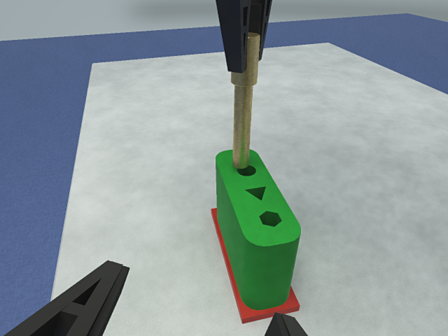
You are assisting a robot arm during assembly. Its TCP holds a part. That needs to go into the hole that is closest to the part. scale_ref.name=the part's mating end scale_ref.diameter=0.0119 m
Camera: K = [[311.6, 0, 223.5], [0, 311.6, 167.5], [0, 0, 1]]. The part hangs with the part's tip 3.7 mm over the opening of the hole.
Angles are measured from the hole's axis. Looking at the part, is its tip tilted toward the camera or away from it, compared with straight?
toward

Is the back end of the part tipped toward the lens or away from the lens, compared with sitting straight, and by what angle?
Away from the lens, 3°

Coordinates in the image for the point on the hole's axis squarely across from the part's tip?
[246, 166]

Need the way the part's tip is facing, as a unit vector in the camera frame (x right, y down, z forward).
[-0.01, 0.84, 0.54]

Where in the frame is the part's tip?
[240, 164]

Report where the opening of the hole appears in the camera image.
[246, 170]

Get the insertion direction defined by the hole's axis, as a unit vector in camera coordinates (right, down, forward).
[0.01, 0.82, 0.58]

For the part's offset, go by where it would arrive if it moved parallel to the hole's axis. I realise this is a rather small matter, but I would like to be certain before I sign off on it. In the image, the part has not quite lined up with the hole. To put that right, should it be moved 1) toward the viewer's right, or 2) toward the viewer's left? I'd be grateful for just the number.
1

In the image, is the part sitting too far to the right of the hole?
No

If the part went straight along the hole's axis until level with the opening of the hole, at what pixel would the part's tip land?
[240, 168]

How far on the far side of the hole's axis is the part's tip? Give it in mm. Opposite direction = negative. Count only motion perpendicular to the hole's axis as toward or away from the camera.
2.4

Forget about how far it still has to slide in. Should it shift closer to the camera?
Yes

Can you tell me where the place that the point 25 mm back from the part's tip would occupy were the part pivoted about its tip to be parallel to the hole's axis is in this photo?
[241, 134]

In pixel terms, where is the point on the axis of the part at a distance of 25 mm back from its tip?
[241, 133]
